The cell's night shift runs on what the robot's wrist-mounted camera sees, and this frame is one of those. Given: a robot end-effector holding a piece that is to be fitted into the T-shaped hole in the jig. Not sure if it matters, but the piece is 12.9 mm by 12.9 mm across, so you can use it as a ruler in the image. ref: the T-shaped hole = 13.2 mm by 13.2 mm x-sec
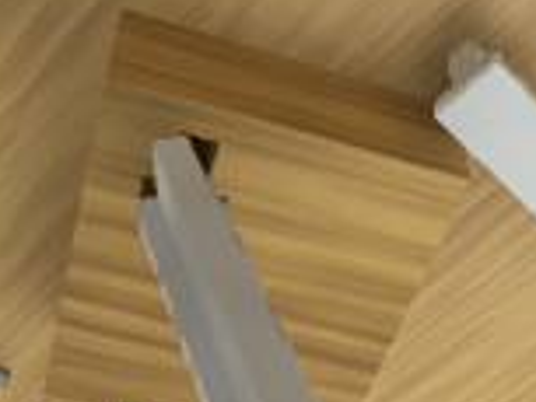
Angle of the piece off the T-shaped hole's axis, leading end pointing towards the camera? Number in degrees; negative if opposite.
-8
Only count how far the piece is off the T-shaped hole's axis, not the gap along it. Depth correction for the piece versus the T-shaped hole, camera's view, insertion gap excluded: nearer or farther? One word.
farther
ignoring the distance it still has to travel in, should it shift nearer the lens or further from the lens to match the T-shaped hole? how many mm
further from the lens, 1.5 mm
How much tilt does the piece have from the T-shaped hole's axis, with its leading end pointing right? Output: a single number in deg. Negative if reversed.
-15
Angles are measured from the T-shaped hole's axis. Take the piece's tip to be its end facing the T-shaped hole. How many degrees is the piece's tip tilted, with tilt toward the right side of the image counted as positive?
-15°
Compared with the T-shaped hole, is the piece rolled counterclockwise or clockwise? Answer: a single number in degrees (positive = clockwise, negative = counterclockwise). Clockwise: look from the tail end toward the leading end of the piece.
-18
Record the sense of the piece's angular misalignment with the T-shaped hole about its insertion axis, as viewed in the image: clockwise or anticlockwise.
anticlockwise
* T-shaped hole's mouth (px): [189, 175]
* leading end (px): [172, 175]
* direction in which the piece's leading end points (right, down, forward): [-0.29, -0.65, 0.70]
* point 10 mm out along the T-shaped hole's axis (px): [185, 212]
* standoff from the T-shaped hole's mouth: 3.2 mm
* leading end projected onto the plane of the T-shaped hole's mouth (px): [173, 164]
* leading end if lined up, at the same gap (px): [188, 186]
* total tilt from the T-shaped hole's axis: 17°
